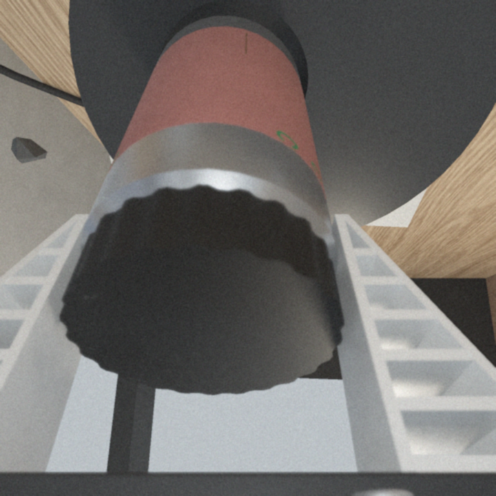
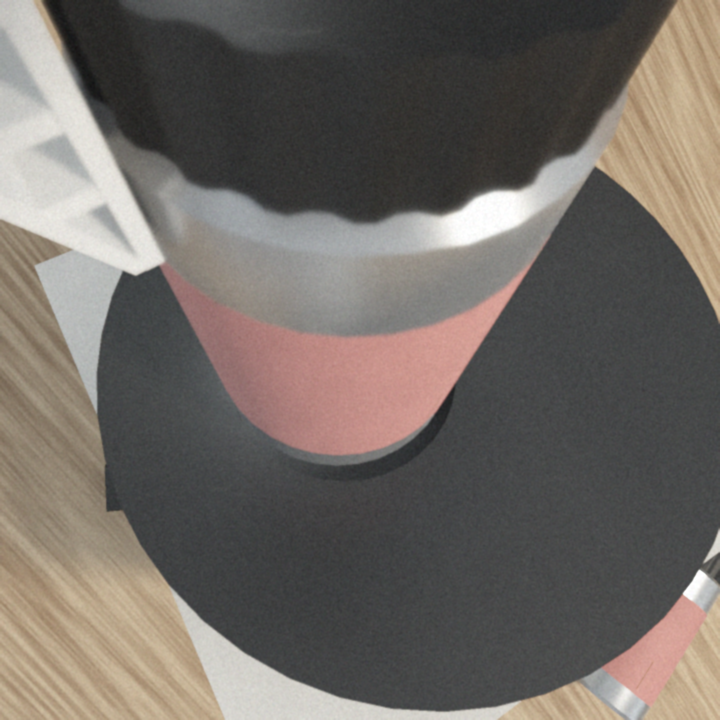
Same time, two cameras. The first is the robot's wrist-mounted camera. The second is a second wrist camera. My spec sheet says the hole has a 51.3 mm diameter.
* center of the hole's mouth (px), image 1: [233, 85]
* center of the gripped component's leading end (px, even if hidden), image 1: [228, 94]
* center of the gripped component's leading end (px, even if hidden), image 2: [338, 356]
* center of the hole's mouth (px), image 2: [344, 367]
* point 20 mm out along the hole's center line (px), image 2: [347, 330]
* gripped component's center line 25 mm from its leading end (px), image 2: [340, 300]
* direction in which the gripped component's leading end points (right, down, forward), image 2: [-0.06, 0.38, 0.92]
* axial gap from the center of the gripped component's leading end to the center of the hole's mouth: 8.2 mm
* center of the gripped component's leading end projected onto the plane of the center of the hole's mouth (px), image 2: [337, 369]
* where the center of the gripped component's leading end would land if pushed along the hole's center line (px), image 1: [229, 84]
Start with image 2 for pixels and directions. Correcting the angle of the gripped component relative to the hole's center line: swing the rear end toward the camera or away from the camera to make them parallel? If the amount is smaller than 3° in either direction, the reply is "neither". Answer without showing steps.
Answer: neither
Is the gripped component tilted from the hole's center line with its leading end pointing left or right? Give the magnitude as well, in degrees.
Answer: 0°
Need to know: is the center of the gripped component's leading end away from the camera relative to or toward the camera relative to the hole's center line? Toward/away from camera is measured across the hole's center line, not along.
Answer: toward
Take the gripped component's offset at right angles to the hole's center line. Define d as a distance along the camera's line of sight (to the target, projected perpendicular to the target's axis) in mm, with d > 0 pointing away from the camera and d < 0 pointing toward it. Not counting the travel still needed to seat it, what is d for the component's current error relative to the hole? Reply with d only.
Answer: -0.7
